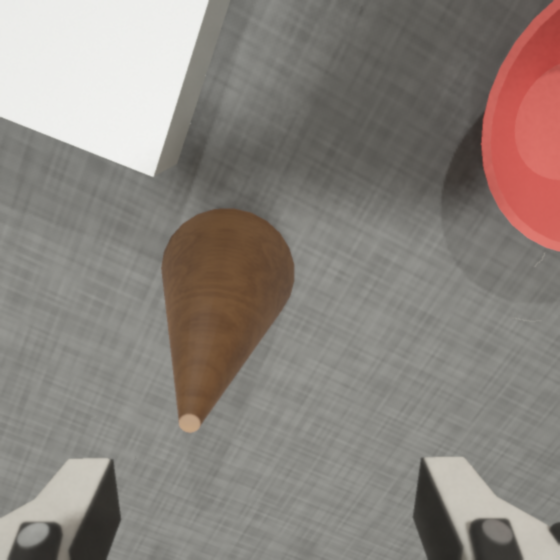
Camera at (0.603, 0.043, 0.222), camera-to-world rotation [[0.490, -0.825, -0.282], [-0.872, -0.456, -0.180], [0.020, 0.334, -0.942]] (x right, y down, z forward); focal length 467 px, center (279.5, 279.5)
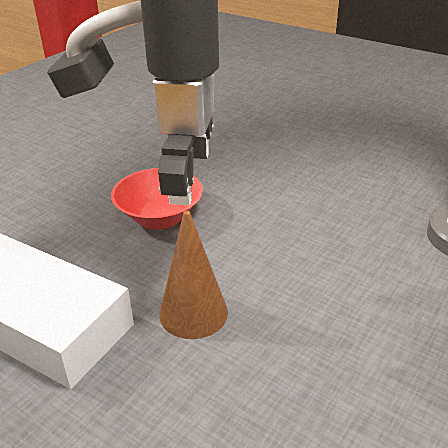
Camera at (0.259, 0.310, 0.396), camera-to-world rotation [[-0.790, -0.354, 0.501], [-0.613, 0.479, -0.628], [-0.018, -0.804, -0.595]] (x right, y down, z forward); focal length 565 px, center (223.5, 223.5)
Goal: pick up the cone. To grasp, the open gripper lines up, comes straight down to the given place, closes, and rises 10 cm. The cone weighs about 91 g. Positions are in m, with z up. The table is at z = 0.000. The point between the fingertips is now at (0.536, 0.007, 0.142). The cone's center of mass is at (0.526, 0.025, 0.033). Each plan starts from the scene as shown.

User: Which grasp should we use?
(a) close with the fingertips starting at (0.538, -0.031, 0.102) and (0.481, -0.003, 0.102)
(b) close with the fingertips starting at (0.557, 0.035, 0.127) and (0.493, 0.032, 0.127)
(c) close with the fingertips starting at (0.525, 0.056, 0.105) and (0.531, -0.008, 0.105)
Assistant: (c)

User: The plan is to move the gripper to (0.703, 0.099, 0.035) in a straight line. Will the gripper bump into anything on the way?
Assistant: Yes.

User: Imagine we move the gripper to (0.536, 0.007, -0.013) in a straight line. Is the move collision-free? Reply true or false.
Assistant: false

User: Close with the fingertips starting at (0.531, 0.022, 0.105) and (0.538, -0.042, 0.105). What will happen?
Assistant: A finger hits the cone on the way in.

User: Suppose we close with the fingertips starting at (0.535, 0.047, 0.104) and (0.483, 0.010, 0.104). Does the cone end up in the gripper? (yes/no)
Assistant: no

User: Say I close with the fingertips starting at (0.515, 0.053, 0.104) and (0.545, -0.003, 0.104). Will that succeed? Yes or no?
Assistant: Yes
